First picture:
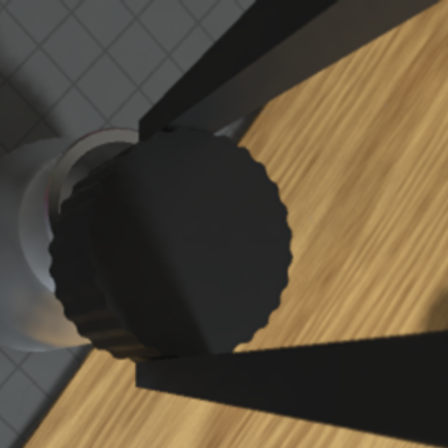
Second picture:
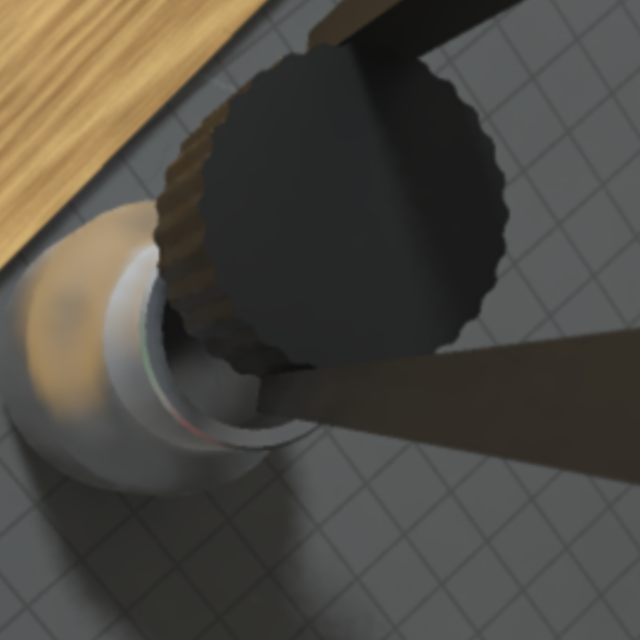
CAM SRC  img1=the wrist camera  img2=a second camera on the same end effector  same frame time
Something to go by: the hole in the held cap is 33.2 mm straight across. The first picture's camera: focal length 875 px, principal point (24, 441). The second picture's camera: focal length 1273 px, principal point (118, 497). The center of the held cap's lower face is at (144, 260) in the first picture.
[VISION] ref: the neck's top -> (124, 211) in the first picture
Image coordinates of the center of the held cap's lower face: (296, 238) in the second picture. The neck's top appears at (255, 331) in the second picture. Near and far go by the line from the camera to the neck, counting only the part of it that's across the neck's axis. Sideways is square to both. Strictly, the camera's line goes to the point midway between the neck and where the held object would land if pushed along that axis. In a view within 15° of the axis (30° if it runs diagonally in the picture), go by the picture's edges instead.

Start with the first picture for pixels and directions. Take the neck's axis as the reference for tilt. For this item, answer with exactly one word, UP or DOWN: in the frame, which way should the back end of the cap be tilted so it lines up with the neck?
UP

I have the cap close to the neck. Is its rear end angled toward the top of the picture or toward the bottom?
Bottom

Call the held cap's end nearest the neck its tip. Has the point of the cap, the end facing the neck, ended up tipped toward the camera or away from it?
Toward the camera

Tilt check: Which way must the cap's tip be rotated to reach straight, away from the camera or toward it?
The tip must be rotated 2° away from the camera.

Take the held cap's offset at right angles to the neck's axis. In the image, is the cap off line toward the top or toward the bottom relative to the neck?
Toward the bottom

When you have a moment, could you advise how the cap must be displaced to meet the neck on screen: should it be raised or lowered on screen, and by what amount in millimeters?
Raised, 9.8 mm
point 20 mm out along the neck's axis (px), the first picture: (169, 186)
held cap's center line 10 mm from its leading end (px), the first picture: (170, 252)
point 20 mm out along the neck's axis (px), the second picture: (320, 317)
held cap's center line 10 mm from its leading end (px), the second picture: (328, 224)
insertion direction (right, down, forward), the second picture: [-0.27, -0.05, 0.96]
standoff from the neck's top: 9.7 mm
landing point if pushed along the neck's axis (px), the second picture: (266, 249)
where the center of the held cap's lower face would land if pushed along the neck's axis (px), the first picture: (123, 268)

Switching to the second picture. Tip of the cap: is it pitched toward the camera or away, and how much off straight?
Away, 2°

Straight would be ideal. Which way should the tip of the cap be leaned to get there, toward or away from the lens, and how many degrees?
Toward the lens, 2°

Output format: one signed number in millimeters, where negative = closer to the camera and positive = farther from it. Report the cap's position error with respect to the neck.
4.5

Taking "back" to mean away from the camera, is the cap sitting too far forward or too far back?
too far back

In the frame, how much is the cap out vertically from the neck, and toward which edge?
9.8 mm, toward the top edge

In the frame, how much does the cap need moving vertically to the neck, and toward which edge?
9.8 mm, toward the bottom edge
